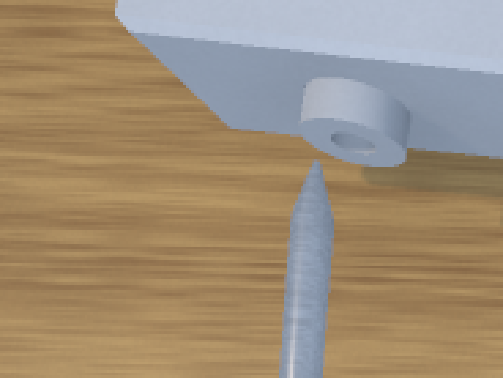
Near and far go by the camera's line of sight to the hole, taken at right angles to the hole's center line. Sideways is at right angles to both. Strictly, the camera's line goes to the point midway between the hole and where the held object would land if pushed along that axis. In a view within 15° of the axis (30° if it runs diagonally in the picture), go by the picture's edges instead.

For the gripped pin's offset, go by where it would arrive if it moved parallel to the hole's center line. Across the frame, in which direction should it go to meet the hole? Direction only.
right

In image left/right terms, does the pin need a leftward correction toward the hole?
No

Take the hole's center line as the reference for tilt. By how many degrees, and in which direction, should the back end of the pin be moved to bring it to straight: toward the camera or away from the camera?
6°, toward the camera

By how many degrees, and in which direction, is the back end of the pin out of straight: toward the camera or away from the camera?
6°, away from the camera

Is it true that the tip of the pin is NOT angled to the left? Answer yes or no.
no

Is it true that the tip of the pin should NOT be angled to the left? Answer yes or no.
yes

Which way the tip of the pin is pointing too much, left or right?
It points too much to the left.

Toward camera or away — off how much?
7.5 mm toward the camera.
